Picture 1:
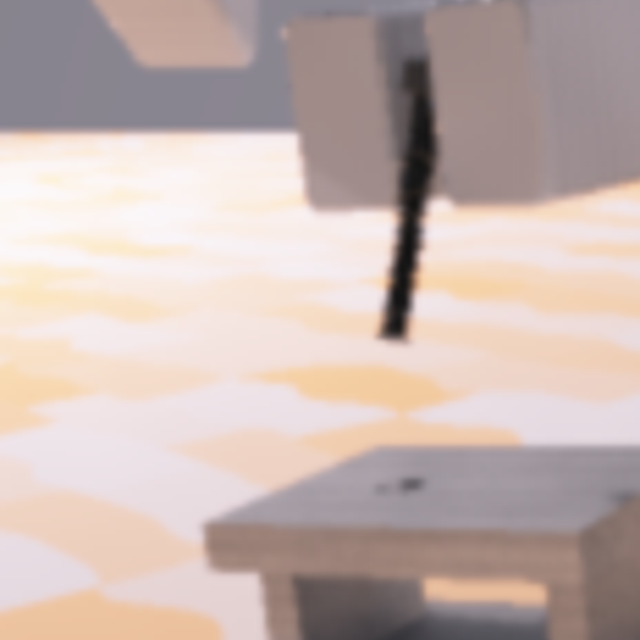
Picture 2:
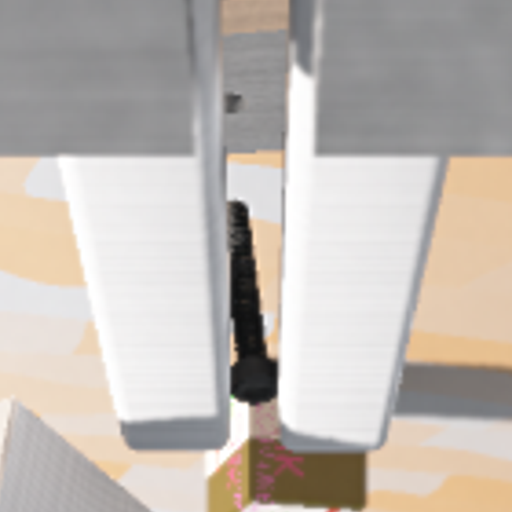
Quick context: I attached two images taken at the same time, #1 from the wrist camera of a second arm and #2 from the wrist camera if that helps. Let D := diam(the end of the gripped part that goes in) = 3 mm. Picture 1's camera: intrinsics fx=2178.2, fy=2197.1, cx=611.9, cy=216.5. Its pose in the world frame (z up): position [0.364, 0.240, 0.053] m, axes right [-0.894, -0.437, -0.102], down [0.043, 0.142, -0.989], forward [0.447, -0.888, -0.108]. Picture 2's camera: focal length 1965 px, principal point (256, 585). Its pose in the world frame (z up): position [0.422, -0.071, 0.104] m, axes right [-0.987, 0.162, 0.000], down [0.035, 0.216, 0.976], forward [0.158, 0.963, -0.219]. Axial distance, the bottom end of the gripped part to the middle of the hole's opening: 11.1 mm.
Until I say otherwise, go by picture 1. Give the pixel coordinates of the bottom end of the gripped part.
(392, 341)

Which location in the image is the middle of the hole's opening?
(401, 485)

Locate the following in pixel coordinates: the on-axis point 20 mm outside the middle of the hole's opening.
(371, 224)

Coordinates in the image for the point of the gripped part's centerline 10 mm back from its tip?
(412, 209)

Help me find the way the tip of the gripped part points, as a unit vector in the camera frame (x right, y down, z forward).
[-0.15, 0.99, -0.06]

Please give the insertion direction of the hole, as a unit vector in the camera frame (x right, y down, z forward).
[0.10, 0.99, 0.11]

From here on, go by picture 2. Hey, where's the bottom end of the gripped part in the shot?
(233, 209)

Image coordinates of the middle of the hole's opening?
(227, 103)

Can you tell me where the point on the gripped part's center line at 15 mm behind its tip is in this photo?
(249, 336)

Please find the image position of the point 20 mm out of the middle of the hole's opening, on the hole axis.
(227, 298)

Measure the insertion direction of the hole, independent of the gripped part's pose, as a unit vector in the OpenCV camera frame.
[0.00, -0.98, 0.22]

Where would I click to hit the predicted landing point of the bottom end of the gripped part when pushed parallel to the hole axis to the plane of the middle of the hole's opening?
(233, 102)

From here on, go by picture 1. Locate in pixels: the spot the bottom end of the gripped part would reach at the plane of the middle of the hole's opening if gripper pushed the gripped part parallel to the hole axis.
(409, 485)

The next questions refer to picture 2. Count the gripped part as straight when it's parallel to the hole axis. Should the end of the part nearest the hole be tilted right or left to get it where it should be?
right

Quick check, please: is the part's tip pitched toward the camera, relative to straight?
No

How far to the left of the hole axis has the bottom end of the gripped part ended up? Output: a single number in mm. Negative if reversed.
-0.6

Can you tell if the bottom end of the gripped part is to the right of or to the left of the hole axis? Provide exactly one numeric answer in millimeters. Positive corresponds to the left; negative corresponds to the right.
-0.6

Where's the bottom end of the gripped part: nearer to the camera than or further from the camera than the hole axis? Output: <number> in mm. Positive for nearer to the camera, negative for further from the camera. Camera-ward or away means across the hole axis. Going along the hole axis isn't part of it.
0.3
